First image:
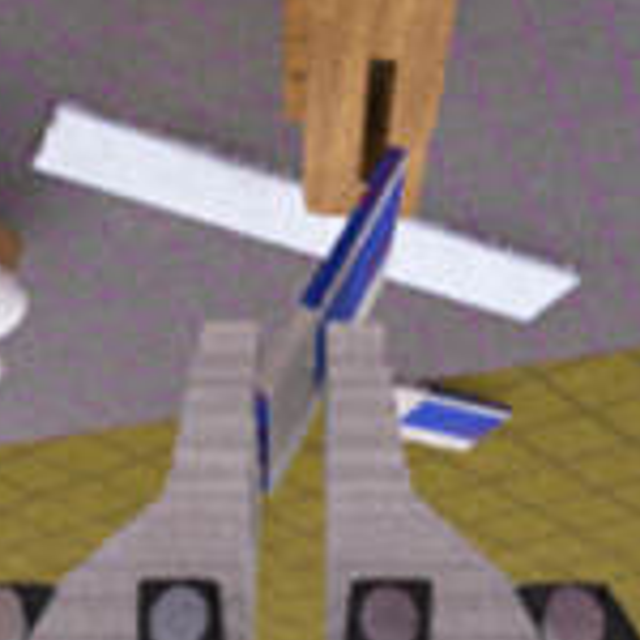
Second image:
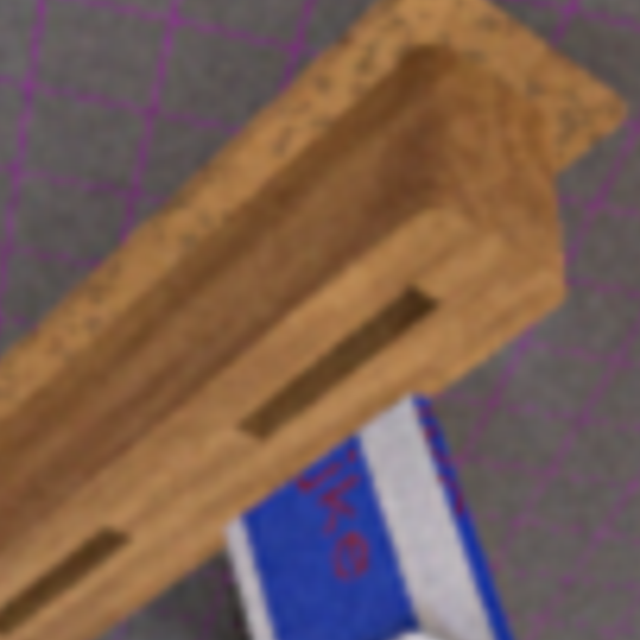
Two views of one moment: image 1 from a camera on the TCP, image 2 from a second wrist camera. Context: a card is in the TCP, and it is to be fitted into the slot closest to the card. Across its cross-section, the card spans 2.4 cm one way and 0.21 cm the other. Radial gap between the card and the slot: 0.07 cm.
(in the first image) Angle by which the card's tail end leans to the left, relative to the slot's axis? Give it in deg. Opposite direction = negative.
25

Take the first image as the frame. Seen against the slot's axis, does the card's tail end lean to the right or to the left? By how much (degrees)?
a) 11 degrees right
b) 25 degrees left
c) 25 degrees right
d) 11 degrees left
b

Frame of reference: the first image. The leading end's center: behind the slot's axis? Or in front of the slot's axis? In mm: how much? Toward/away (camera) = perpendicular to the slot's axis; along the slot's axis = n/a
1.7 mm behind

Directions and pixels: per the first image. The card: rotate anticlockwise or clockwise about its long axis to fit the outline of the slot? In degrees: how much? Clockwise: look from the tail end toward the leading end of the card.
0 degrees

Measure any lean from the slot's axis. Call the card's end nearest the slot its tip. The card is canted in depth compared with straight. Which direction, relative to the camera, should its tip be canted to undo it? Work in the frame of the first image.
Toward the camera
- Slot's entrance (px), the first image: [376, 125]
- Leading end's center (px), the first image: [391, 208]
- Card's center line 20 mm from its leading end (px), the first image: [317, 344]
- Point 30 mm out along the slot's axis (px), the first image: [378, 342]
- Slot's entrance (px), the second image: [333, 367]
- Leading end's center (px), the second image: [321, 462]
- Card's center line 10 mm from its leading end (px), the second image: [357, 581]
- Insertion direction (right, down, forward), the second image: [-0.04, -0.67, 0.74]
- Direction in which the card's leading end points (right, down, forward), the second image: [-0.33, -0.82, 0.47]
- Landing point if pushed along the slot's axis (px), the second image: [327, 350]
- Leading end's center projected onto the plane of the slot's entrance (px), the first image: [389, 133]

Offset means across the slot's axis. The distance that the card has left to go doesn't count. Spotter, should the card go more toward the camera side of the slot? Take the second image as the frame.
No

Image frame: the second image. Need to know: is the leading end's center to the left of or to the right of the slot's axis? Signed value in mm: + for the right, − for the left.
-0.6
